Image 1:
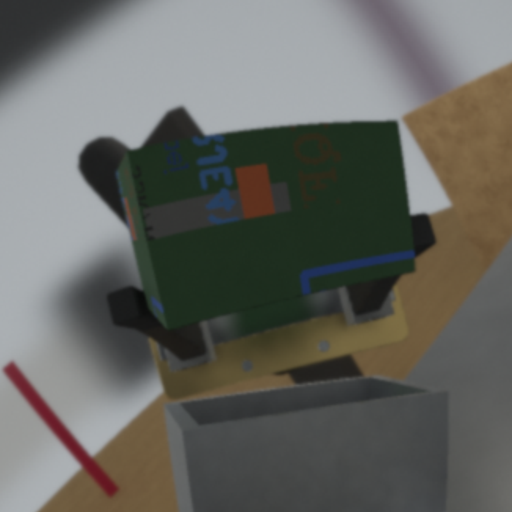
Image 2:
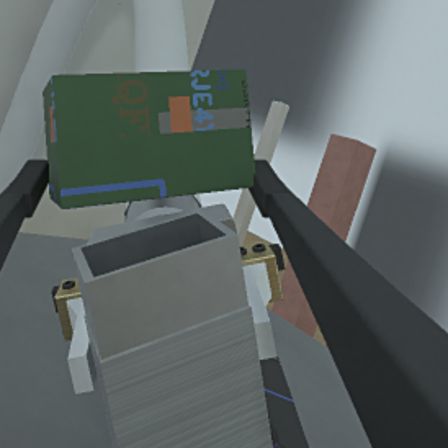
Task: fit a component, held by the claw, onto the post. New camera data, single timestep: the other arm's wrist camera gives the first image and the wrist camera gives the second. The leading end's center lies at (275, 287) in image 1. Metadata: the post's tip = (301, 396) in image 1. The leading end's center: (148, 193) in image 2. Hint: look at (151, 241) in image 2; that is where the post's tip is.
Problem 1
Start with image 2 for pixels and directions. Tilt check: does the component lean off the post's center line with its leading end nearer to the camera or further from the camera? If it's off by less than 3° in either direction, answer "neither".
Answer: Nearer

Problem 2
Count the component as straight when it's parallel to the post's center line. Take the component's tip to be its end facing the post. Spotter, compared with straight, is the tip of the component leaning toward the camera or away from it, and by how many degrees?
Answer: Toward the camera, 13°

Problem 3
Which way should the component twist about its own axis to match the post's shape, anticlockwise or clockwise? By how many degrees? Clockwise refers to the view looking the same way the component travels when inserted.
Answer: Clockwise, 1°

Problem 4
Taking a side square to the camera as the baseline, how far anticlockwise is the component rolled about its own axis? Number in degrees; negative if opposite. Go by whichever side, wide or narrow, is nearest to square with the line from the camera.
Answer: 17

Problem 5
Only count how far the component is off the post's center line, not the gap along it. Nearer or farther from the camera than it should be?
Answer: nearer

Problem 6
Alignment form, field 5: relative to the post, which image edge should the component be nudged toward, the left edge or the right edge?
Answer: Left edge

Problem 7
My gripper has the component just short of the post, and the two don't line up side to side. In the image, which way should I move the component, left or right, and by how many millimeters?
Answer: Left, 2 mm

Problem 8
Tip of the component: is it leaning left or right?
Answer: Left.

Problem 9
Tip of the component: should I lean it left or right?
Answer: Right.

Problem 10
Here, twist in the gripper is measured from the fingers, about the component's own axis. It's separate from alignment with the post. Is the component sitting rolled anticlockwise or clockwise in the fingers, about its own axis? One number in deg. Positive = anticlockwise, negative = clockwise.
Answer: 17
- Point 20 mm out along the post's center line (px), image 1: (292, 286)
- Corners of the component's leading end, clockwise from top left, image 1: (147, 307), (346, 260), (416, 272), (168, 331)
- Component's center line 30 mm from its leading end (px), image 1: (250, 146)
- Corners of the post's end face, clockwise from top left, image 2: (71, 248), (202, 209), (237, 234), (84, 283)
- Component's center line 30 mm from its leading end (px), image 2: (139, 85)
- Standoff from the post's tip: 21 mm
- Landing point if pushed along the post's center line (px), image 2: (161, 263)
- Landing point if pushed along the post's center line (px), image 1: (283, 384)
